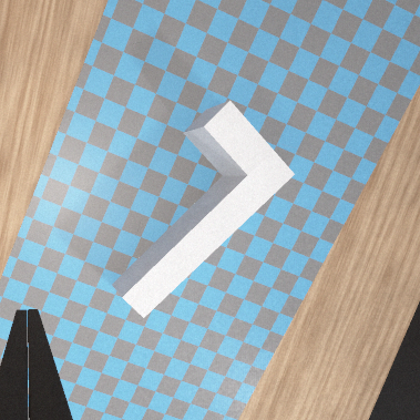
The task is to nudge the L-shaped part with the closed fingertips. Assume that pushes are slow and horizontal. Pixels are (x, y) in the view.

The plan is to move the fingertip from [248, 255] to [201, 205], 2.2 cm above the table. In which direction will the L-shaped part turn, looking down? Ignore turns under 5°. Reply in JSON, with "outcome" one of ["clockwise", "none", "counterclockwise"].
{"outcome": "none"}
